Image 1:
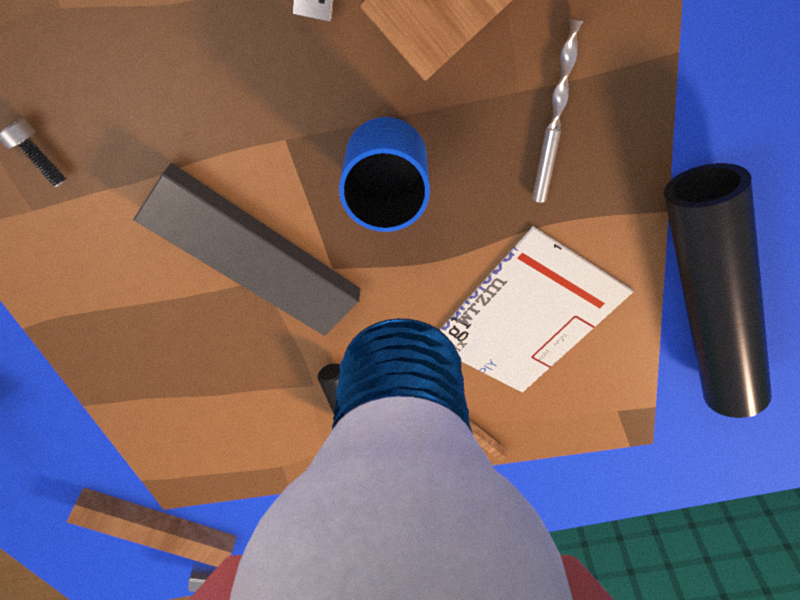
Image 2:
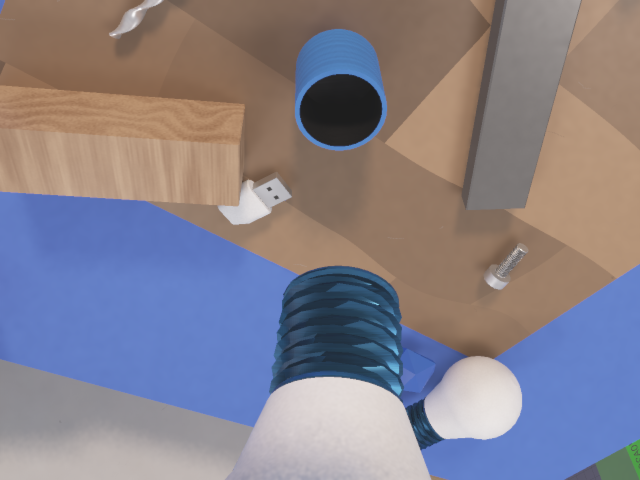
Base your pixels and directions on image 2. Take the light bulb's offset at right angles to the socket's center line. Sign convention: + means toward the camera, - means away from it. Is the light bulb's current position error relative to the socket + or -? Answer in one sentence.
The error is +.
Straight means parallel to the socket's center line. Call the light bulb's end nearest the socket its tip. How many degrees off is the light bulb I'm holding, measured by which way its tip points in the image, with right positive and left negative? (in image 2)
5.2°
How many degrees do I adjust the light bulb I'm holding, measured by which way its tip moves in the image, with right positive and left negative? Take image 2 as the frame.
-5.2°
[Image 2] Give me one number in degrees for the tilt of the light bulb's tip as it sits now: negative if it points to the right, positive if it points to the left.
-5.2°
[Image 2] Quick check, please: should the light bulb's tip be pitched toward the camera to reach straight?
No
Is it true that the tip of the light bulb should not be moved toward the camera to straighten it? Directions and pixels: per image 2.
Yes
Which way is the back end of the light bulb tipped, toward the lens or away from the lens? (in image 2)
Away from the lens
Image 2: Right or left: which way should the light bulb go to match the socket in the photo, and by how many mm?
Right, 3.6 mm
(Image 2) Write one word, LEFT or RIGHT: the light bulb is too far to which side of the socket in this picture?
LEFT
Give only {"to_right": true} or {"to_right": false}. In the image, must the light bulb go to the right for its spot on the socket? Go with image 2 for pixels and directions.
{"to_right": true}
